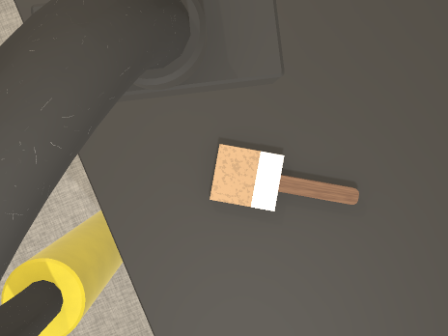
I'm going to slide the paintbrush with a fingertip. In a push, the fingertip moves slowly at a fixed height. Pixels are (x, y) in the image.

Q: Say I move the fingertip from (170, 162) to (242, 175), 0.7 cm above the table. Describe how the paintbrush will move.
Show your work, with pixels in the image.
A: In the image, it goes mostly right.
The center of mass is at (270, 181).
The push's line passes through the center of mass.
Pushing right, through the center of mass, slides it with almost no turn.
Answer: It slides along with almost no turn.
